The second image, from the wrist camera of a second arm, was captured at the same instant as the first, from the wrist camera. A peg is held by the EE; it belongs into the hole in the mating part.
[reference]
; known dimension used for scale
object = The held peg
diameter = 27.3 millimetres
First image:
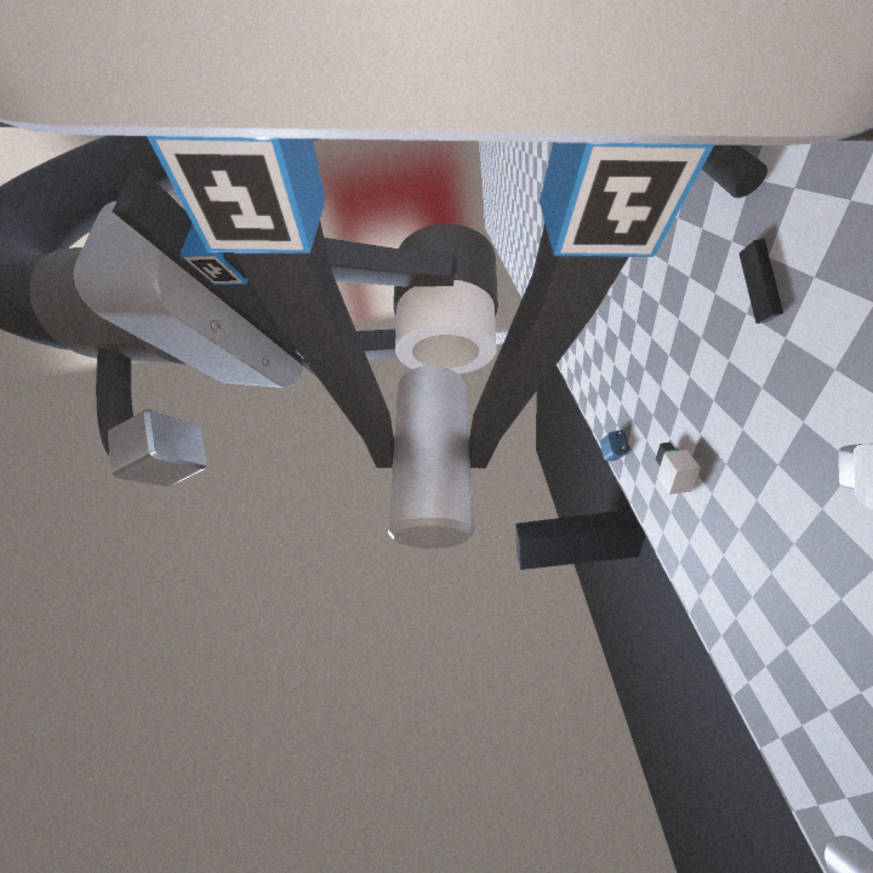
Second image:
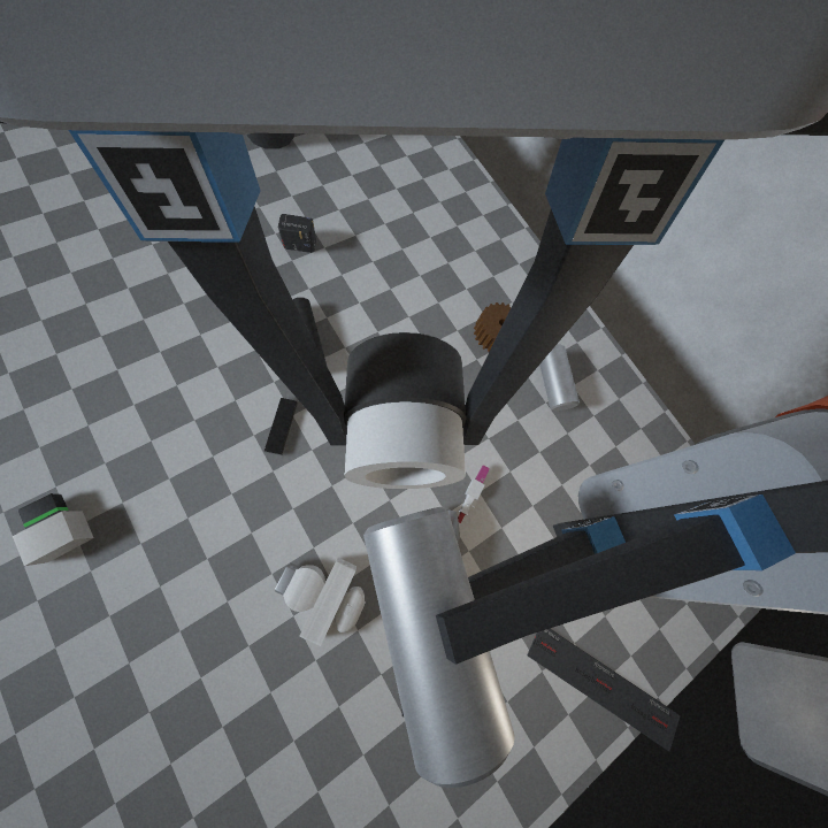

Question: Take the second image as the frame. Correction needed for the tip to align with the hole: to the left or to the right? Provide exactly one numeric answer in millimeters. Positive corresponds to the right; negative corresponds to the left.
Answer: 0.3
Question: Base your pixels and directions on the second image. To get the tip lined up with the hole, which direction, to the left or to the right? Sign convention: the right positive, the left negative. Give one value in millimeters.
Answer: 0.3
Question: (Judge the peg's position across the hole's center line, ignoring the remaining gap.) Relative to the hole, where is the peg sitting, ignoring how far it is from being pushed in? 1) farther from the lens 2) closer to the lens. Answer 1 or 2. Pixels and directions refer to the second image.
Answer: 2
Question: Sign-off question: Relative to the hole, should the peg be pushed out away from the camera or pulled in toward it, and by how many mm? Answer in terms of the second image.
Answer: Out away from the camera, 5.7 mm
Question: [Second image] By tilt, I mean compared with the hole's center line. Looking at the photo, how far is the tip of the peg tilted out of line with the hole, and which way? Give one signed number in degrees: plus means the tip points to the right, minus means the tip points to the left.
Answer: -15°
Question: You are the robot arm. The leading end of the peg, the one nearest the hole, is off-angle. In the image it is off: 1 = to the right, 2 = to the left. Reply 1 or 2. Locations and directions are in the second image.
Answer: 2
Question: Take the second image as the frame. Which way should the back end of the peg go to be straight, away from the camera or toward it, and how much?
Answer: Toward the camera, 4 degrees.
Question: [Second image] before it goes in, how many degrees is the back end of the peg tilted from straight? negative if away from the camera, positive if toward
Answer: -4°
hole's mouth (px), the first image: [445, 352]
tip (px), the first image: [431, 385]
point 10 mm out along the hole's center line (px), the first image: [445, 375]
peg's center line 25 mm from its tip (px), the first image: [431, 438]
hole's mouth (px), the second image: [405, 477]
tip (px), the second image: [404, 517]
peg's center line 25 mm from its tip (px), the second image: [427, 602]
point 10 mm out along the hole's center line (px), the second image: [405, 507]
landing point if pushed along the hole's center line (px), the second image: [404, 473]
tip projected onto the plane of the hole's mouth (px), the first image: [432, 354]
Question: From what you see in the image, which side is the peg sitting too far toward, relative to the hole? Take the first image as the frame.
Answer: The left
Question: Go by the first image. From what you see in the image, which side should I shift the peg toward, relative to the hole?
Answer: The right
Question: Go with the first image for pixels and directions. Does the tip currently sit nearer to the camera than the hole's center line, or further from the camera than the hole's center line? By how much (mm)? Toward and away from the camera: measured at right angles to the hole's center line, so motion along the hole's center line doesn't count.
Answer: 1.6 mm further
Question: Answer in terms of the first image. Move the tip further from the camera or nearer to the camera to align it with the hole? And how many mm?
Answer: 1.6 mm nearer
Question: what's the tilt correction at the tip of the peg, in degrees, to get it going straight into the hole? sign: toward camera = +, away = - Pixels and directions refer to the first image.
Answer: +15°
